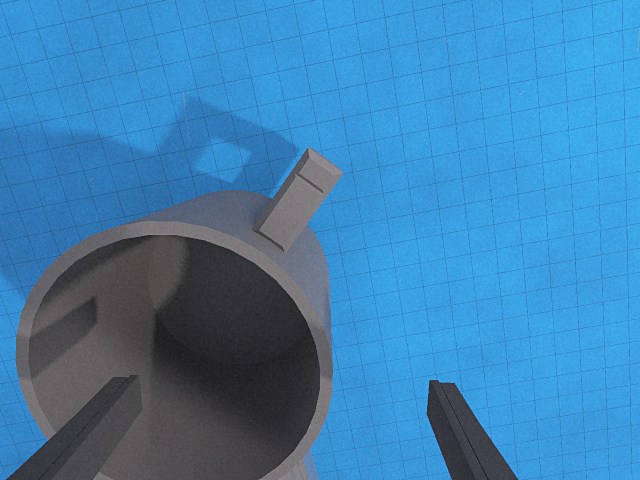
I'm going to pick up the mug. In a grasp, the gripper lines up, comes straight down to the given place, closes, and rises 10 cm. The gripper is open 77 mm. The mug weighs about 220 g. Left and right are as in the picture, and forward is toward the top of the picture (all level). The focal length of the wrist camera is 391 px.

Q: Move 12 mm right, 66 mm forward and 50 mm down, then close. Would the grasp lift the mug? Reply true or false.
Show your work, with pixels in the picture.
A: Open fingertips: [221, 144] and [437, 146]
Their height above the table: 29 mm
Way in: clear.
The fingers overlap it by 36 mm from their tips.
They only catch its edge, so the first finger pushes it aside.
Answer: false
